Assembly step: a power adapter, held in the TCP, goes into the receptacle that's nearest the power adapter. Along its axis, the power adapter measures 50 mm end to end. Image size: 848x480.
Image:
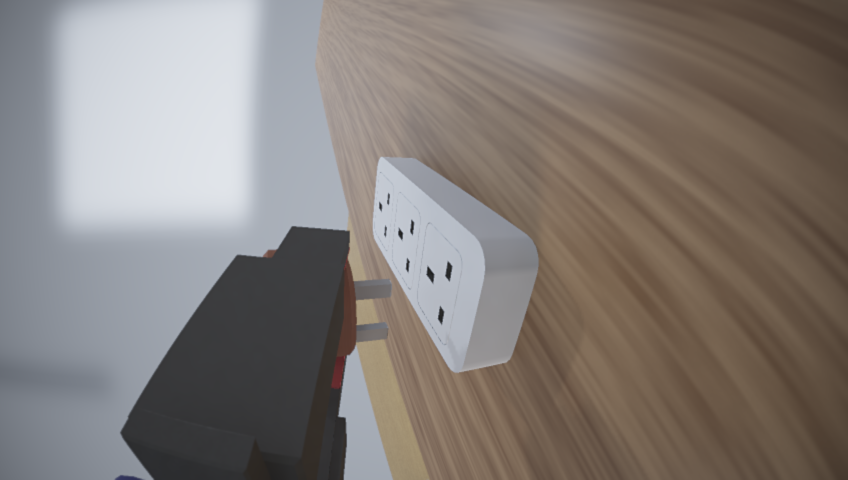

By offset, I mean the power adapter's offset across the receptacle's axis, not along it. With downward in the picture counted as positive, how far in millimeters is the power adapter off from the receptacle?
+4.4 mm

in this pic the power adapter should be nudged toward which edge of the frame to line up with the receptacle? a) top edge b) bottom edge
a

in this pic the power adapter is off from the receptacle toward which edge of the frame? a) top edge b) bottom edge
b

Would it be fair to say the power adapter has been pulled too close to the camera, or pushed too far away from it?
pushed

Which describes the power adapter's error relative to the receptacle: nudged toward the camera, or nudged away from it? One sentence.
It's nudged away from the camera.

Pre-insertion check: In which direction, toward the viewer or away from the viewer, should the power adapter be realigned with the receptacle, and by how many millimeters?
Toward the viewer, 5.4 mm
